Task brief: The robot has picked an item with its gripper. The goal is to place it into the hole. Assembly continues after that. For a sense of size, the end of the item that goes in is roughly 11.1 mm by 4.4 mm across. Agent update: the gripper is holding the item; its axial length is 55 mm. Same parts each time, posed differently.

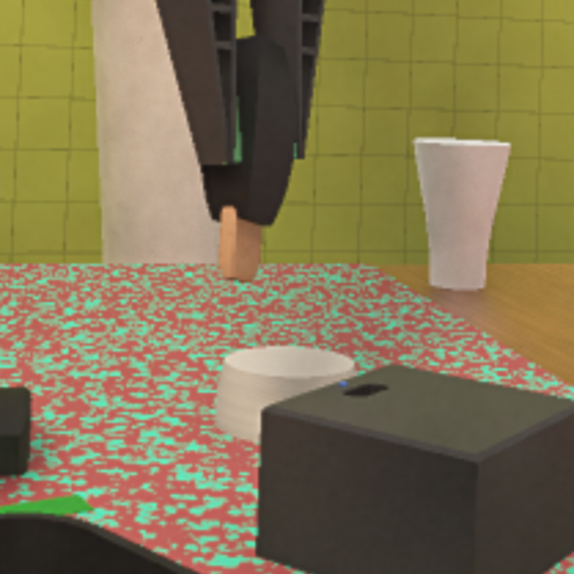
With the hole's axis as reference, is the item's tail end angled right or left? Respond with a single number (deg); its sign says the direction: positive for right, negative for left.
1

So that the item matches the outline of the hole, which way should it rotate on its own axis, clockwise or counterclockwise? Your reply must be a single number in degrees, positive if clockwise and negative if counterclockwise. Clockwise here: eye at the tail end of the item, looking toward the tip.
1
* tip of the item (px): (237, 280)
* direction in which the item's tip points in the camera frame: [-0.05, 0.94, -0.35]

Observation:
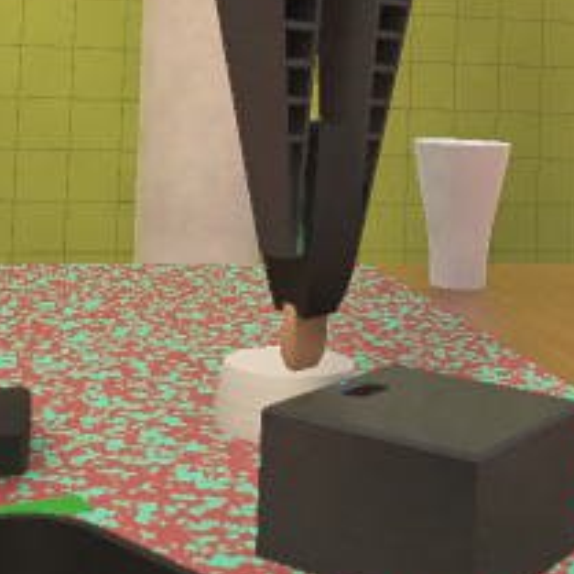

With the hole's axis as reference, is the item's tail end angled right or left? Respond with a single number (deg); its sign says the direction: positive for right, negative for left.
2

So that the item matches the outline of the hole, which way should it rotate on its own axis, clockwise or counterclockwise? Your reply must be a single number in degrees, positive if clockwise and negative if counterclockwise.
-10
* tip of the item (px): (301, 367)
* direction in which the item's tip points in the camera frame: [-0.07, 1.00, 0.03]

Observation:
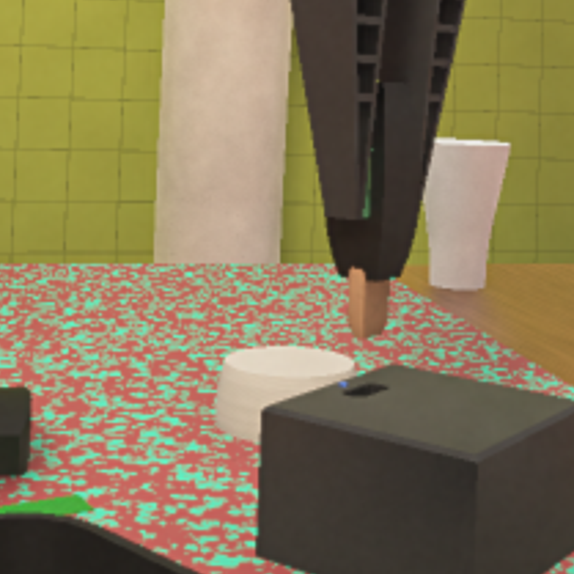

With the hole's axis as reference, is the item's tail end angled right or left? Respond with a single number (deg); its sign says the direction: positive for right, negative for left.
0

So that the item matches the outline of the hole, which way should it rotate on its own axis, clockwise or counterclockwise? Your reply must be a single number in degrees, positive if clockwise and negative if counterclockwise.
0
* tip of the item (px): (367, 335)
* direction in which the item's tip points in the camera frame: [-0.04, 1.00, -0.04]

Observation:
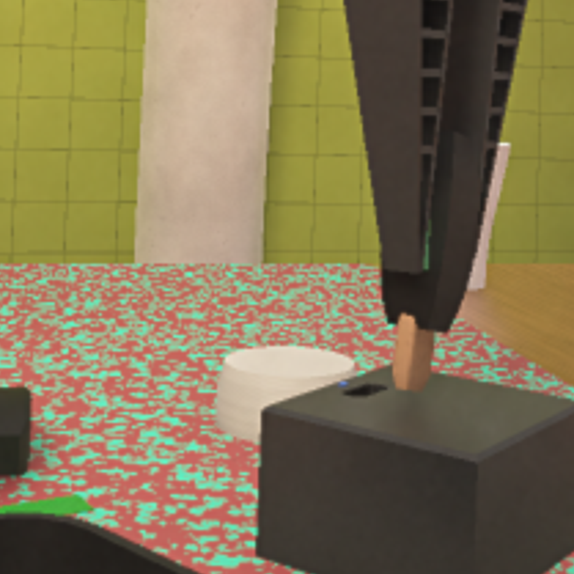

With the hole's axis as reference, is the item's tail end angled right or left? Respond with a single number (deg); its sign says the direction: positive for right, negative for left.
6

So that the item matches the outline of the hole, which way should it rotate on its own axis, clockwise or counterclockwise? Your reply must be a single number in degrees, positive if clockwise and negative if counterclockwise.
3
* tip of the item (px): (409, 389)
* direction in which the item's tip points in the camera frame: [-0.16, 0.96, -0.24]
